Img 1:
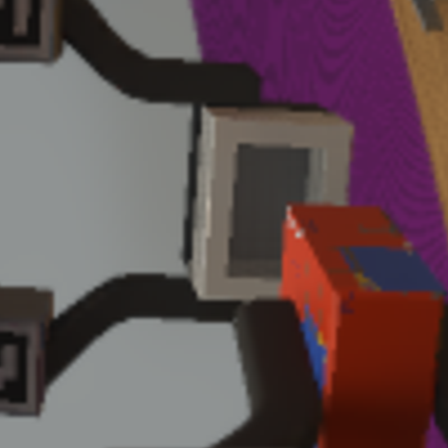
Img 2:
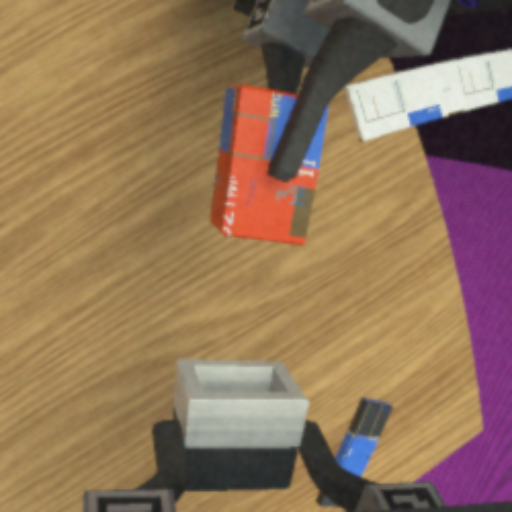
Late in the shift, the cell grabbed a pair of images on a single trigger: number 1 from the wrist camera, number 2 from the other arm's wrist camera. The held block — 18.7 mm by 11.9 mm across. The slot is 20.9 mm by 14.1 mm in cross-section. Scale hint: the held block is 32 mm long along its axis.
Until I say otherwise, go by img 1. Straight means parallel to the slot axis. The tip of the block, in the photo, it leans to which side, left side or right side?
right

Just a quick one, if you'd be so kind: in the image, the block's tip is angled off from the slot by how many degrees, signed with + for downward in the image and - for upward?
-4°

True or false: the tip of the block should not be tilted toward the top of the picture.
True

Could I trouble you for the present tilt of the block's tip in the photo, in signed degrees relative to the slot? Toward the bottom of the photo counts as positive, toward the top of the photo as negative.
-4°
